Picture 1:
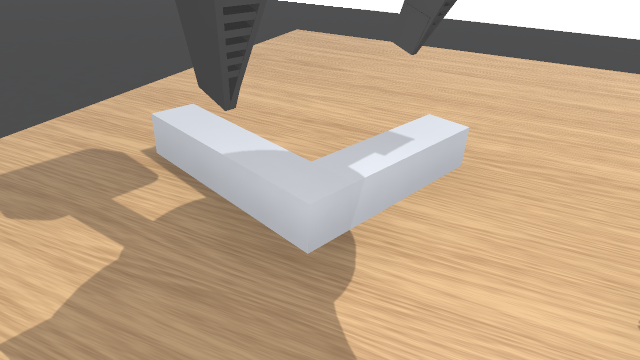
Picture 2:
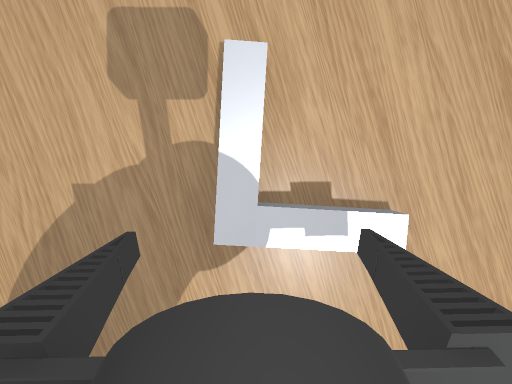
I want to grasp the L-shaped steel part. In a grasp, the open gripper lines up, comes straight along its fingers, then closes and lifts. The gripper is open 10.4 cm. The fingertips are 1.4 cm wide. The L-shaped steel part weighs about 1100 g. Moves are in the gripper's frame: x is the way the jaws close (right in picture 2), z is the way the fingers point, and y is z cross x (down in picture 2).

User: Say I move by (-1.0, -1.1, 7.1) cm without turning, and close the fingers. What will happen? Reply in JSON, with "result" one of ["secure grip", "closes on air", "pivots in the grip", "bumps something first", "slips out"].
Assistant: {"result": "secure grip"}
